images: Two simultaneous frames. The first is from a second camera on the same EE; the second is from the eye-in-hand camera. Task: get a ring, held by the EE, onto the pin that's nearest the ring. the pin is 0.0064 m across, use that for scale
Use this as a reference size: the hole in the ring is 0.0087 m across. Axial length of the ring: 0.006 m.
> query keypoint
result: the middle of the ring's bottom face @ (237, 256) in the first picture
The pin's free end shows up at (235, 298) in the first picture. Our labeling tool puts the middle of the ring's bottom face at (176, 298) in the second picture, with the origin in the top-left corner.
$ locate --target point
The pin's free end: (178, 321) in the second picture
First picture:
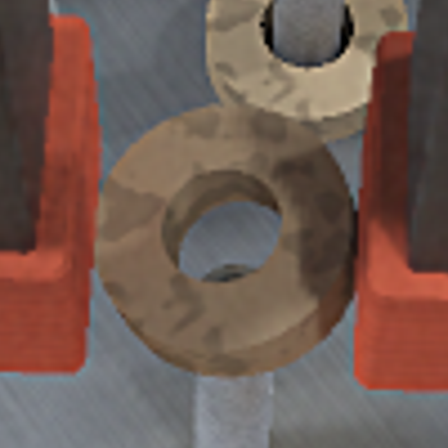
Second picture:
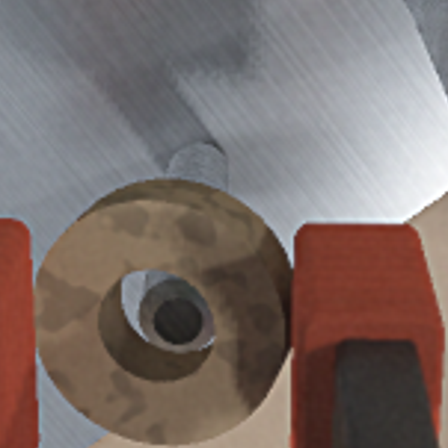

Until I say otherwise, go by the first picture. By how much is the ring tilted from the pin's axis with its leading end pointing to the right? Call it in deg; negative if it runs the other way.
11
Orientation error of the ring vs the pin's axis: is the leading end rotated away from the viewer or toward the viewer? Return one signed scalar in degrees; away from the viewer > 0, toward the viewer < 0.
0
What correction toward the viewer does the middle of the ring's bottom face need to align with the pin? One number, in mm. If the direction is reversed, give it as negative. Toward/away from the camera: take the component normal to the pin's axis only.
2.6
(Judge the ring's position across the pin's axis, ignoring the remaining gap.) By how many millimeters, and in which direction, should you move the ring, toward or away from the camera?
2.6 mm toward the camera
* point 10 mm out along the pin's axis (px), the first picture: (236, 249)
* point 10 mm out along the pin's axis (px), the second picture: (171, 369)
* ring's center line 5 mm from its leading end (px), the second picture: (160, 320)
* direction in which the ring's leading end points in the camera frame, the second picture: [0.20, -0.38, 0.90]
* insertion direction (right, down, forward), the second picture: [0.01, -0.38, 0.92]
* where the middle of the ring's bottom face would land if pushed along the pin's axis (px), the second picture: (178, 290)
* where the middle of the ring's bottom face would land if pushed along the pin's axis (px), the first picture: (237, 265)
